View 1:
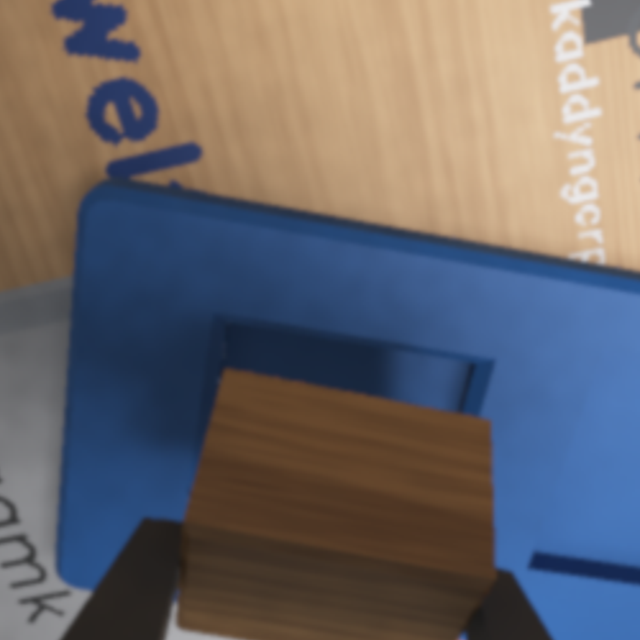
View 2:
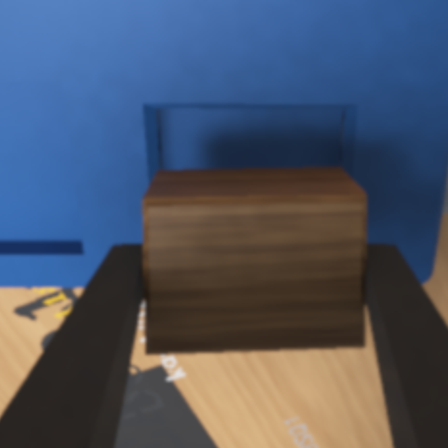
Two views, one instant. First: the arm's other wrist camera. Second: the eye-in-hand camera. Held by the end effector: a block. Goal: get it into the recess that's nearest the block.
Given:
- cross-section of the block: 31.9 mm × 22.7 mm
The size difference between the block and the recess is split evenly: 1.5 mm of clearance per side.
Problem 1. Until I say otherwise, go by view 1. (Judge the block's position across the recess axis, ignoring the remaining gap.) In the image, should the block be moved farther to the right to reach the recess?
No
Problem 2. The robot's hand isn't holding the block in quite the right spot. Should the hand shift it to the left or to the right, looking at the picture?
It should shift it to the left.
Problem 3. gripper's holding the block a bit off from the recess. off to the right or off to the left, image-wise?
to the right
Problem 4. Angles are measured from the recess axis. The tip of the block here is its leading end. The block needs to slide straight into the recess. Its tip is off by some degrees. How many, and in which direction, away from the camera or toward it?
20 degrees, toward the camera.
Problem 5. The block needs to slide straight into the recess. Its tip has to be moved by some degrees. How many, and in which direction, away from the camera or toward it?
20 degrees, away from the camera.
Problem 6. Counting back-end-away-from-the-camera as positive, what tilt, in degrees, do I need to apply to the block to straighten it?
-20 degrees
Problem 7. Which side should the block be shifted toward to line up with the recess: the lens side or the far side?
the far side
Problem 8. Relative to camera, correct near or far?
Far
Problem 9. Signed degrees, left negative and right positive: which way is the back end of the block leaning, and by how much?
-7°
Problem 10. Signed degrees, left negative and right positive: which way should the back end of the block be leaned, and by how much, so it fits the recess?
+7°
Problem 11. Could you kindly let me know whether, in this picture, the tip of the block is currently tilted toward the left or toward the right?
The tip is tilted toward the right.
